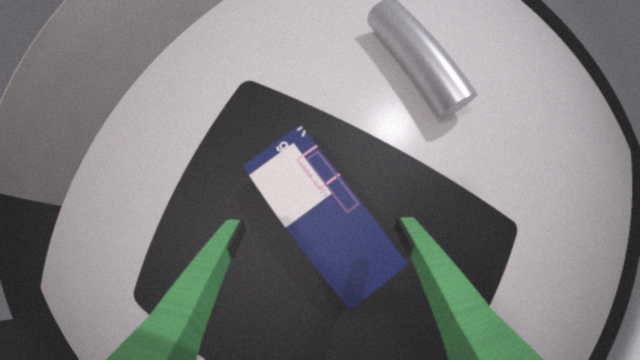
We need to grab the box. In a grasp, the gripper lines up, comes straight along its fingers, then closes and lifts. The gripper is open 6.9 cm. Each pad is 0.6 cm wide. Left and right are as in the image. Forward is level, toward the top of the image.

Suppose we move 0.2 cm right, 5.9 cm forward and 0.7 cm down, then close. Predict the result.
The fingers miss it, and close on air.
